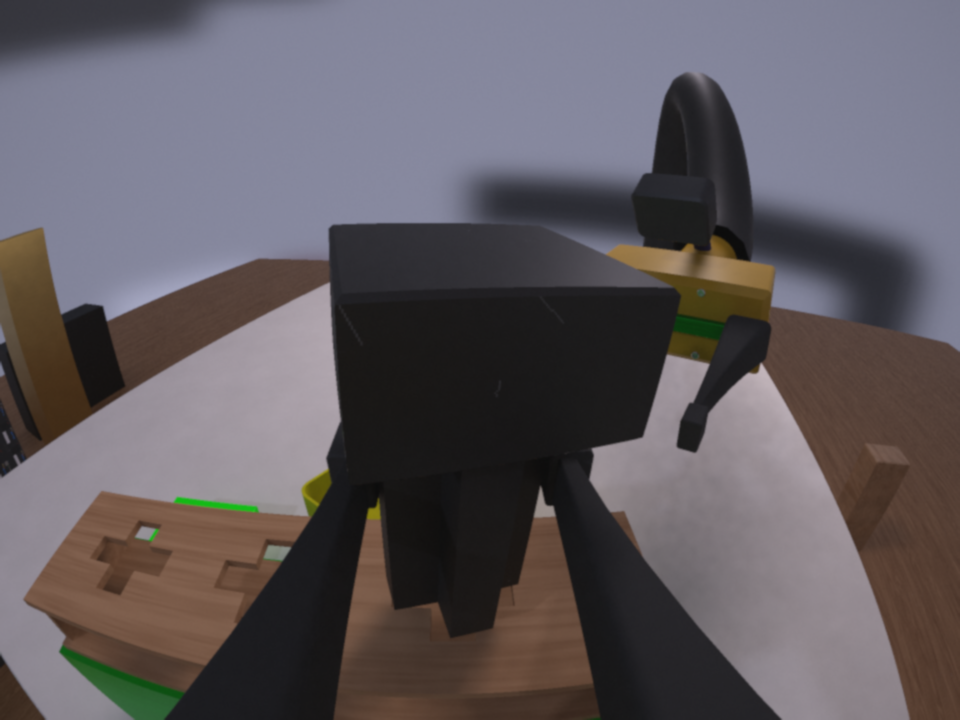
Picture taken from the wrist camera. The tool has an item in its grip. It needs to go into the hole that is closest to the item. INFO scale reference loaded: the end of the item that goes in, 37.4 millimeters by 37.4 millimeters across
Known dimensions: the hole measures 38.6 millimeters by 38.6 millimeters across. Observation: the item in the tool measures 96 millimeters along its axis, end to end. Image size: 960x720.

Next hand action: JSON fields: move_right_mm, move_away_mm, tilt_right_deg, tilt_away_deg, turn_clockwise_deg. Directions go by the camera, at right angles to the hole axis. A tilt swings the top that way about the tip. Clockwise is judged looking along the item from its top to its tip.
{"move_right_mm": 0.0, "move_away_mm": 4.9, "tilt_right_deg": -4, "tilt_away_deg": 1, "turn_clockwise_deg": 16}

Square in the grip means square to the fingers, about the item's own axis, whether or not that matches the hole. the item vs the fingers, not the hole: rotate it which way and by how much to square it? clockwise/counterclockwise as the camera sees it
clockwise, 16°

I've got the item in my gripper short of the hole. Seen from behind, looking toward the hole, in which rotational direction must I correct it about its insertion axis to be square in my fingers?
Clockwise

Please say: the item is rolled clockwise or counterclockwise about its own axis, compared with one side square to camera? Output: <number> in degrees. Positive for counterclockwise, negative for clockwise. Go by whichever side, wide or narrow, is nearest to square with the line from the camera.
19

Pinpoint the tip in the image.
(452, 582)

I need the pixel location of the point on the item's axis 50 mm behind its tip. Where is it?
(461, 452)

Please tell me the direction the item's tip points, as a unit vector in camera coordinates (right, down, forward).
[-0.08, 0.90, 0.44]

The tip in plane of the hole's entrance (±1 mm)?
no

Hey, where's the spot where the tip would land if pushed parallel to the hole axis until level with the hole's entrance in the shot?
(453, 603)
